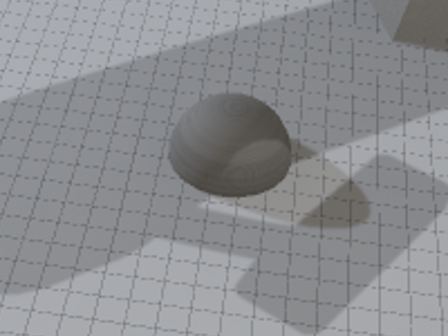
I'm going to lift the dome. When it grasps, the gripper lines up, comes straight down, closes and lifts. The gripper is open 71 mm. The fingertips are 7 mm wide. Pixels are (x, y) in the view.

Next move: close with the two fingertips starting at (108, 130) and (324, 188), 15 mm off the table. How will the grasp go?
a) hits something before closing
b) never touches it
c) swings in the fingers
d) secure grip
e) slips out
b
